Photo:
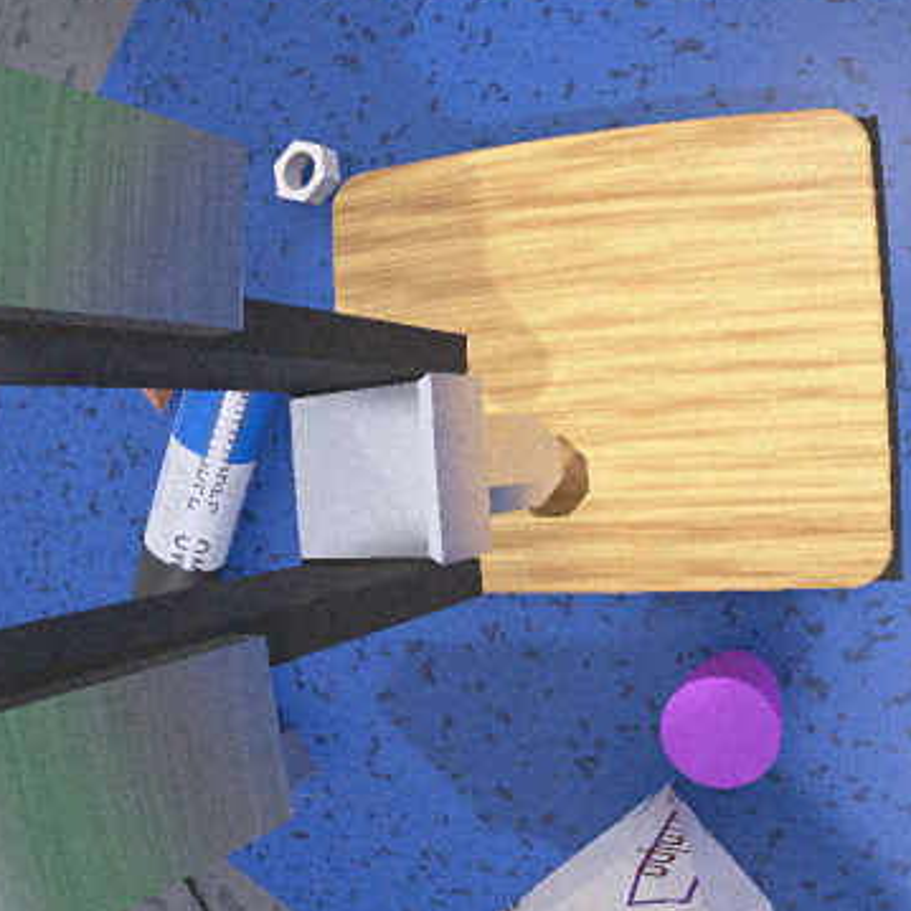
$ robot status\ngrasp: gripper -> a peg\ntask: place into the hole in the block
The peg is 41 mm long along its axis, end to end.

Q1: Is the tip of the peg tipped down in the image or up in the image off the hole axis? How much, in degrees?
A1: down, 5.7°
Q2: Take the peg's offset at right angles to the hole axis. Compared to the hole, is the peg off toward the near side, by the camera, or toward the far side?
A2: Toward the near side, 6.0 mm.
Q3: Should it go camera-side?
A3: No.
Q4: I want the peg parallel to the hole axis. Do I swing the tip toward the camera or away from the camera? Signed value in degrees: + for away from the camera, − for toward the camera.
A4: 5.0
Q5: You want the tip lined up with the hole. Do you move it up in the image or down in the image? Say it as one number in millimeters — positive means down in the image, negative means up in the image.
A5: 3.6
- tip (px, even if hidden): (523, 462)
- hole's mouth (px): (549, 476)
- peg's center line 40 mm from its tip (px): (360, 474)
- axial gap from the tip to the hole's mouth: 24.5 mm
